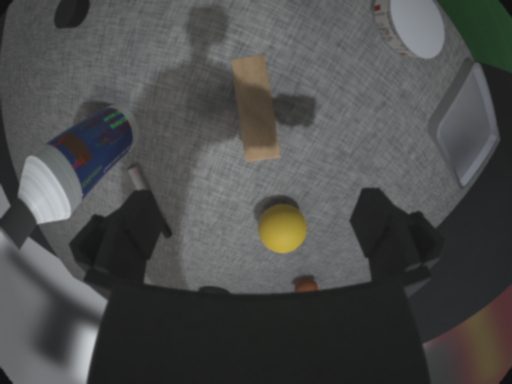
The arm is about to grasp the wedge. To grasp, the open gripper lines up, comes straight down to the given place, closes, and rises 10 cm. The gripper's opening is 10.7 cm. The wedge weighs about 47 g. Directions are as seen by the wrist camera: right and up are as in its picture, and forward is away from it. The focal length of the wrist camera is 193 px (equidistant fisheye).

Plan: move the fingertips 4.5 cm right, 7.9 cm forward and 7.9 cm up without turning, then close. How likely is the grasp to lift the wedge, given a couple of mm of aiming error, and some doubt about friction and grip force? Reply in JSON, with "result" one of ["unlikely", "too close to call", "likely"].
{"result": "unlikely"}

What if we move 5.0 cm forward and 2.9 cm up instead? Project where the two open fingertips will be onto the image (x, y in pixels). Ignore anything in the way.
(189, 165) and (323, 164)

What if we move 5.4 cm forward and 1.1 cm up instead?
(190, 188) and (322, 186)
